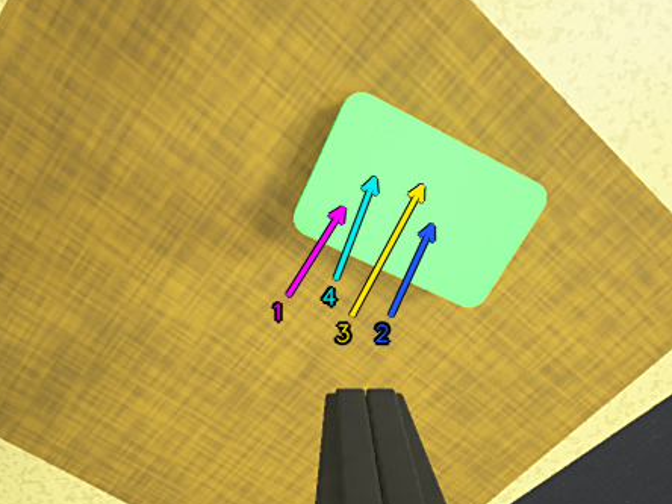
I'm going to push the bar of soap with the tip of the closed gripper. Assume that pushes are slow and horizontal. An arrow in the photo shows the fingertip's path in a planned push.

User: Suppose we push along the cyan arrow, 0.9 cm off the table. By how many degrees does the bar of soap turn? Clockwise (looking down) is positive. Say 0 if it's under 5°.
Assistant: 34

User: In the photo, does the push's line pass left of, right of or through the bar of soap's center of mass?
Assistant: Left of it

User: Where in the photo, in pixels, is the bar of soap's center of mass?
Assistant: (413, 203)

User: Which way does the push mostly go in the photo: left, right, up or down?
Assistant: up
